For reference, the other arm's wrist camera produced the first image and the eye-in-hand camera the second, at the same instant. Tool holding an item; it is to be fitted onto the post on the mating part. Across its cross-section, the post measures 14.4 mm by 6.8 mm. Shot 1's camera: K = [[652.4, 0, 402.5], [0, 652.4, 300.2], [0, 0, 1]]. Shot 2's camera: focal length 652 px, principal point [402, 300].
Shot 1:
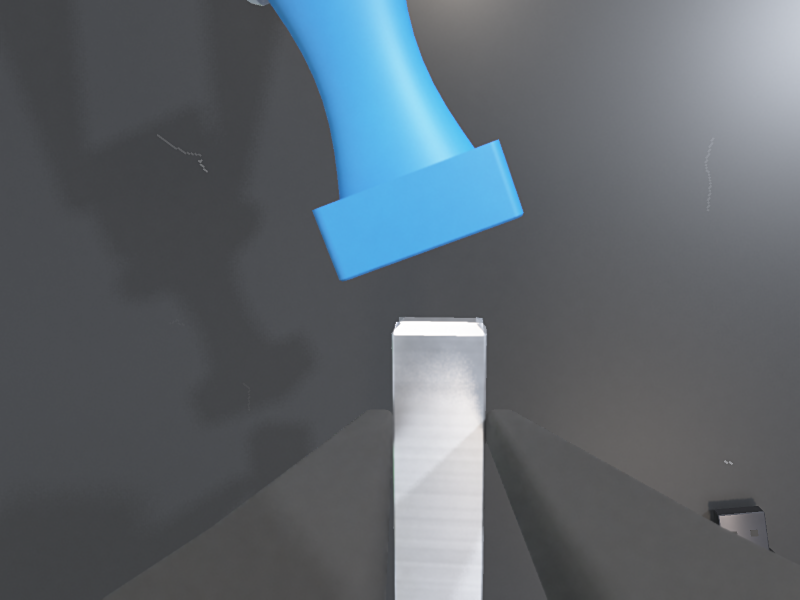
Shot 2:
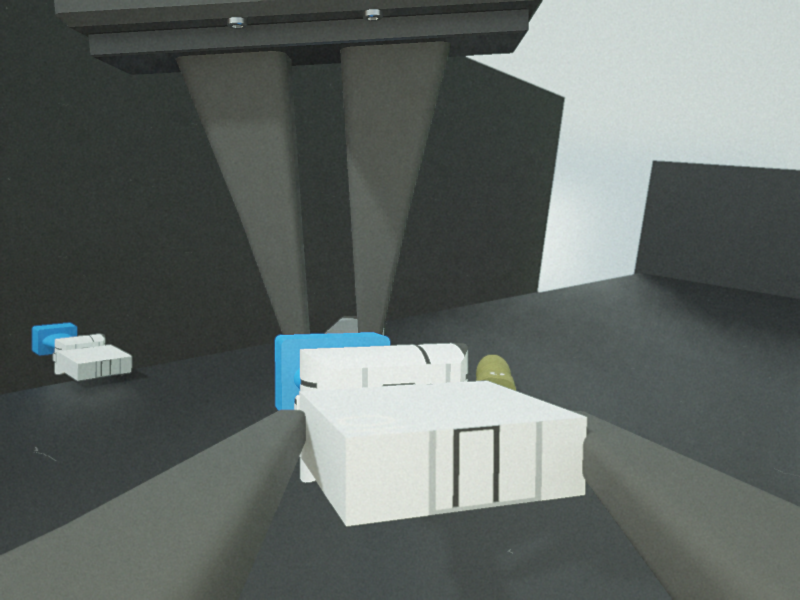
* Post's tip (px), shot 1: [439, 319]
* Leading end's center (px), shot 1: [431, 242]
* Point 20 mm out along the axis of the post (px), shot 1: [440, 188]
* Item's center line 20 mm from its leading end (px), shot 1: [381, 107]
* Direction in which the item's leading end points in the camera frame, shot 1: [0.35, 0.92, 0.16]
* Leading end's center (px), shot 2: [327, 370]
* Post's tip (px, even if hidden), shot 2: [328, 382]
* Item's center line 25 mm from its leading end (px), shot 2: [353, 387]
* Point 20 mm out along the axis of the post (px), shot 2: [318, 398]
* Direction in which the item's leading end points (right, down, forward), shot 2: [-0.33, -0.05, 0.94]
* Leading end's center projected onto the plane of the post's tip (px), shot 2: [333, 362]
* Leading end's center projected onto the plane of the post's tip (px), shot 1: [431, 327]
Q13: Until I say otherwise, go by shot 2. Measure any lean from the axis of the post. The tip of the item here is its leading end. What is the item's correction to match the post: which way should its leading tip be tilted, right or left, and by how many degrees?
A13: Right, 20.0 degrees
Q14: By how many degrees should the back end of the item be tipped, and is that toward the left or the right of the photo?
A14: 20.0°, toward the left.
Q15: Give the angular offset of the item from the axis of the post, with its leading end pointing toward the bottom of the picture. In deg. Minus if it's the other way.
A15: 0.7
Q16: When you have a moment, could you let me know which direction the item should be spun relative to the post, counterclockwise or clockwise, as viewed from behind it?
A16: Clockwise
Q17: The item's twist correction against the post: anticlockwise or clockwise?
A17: The twist correction is clockwise.
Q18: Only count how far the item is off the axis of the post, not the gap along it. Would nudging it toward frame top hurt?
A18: Yes
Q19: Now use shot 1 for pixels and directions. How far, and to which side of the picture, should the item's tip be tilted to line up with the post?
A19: 20.0° to the left
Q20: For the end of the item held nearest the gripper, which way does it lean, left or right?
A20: left
